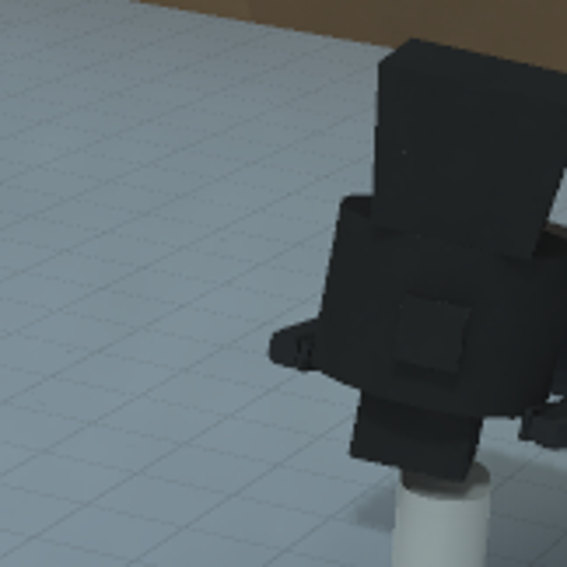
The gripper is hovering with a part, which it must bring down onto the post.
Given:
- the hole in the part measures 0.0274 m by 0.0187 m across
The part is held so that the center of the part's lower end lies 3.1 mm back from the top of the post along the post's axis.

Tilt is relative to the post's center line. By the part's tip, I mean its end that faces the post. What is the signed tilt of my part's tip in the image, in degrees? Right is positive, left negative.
-6.8°

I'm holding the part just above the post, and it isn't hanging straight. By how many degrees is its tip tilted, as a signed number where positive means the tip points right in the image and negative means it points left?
-6.8°

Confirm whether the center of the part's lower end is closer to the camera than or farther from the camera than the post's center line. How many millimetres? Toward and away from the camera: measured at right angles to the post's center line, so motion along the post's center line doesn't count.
2.3 mm farther

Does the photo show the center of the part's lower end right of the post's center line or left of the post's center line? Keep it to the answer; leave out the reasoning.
left

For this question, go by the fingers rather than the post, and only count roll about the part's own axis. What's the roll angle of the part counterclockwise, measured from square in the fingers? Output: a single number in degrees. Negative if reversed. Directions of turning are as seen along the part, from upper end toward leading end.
+20.6

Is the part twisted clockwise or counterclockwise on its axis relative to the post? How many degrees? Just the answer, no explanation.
9.0 degrees clockwise

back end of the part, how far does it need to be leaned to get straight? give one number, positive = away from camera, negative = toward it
-7.0°

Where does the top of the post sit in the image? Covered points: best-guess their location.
[445, 476]

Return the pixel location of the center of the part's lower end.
[413, 453]

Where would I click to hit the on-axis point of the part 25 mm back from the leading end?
[441, 320]

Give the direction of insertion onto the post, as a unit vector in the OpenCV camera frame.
[-0.09, 0.89, 0.46]

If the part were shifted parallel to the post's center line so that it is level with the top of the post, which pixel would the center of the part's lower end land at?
[412, 469]

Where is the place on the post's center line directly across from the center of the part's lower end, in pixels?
[447, 460]

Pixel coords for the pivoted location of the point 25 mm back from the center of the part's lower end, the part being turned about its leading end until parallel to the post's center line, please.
[424, 322]
